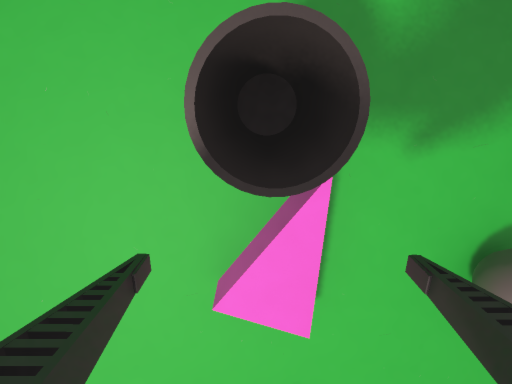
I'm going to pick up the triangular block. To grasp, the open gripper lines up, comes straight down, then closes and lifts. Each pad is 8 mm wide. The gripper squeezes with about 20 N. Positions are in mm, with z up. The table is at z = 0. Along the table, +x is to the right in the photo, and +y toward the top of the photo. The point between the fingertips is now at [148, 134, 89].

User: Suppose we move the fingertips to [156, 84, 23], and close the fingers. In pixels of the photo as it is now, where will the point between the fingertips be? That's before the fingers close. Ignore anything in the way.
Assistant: [280, 272]

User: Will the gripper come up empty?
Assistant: No.
